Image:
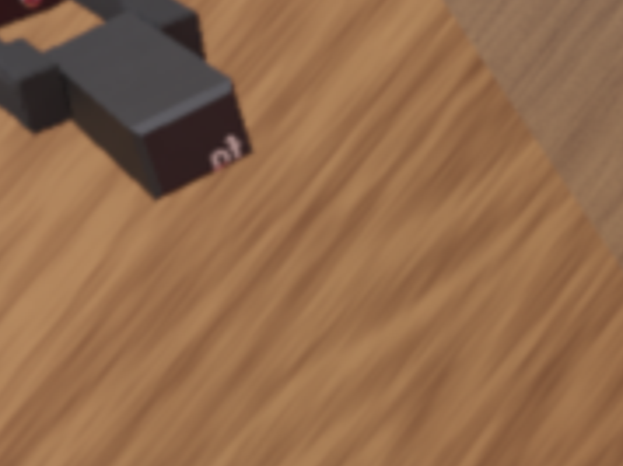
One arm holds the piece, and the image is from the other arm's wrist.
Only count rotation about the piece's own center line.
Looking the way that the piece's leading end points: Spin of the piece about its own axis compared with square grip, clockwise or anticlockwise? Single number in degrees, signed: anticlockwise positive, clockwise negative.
-6
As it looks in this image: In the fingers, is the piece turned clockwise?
No
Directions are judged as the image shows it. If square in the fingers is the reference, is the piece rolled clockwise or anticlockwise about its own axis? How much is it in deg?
Anticlockwise, 6 degrees
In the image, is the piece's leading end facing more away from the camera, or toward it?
Toward
